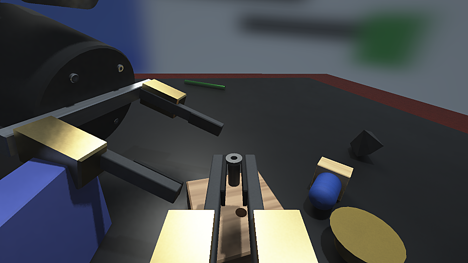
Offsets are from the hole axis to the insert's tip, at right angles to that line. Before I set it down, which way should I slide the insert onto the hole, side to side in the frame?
Right
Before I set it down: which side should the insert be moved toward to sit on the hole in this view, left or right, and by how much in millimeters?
Right, 5.9 millimeters
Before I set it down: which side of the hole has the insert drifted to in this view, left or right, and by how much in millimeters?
Left, 5.9 millimeters
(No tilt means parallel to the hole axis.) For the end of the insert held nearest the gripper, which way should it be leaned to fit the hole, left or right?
right
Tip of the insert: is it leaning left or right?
Right.
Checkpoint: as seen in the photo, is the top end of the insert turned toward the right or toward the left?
left
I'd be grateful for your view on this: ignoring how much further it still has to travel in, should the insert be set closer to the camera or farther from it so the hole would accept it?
closer
